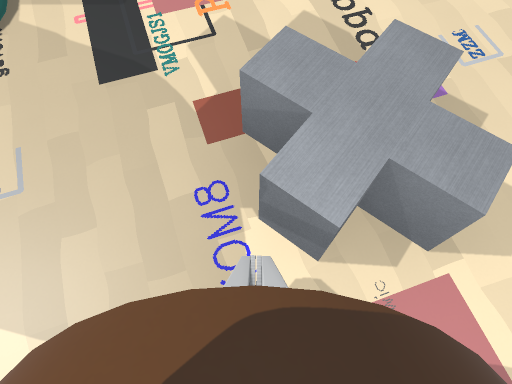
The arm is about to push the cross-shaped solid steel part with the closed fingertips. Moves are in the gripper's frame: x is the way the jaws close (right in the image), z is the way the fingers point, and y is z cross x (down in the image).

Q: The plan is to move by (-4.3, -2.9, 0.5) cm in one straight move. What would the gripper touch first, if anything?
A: Nothing

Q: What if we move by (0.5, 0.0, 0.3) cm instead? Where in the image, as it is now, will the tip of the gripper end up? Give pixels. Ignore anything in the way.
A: (275, 260)

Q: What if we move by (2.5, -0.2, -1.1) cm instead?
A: (354, 285)

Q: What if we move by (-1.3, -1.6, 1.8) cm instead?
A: (213, 188)
